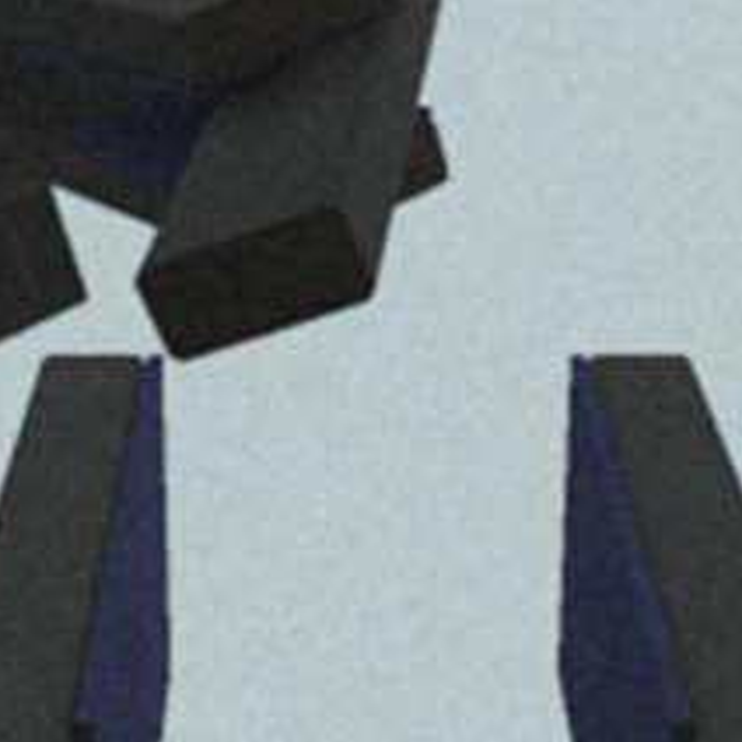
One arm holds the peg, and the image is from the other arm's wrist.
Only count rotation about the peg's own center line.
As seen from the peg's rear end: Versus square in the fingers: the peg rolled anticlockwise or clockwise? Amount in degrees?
Clockwise, 7°
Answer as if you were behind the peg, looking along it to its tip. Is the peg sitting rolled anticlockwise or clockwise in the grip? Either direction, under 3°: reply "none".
Clockwise
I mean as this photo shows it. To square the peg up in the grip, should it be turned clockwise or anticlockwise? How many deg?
Clockwise, 7°
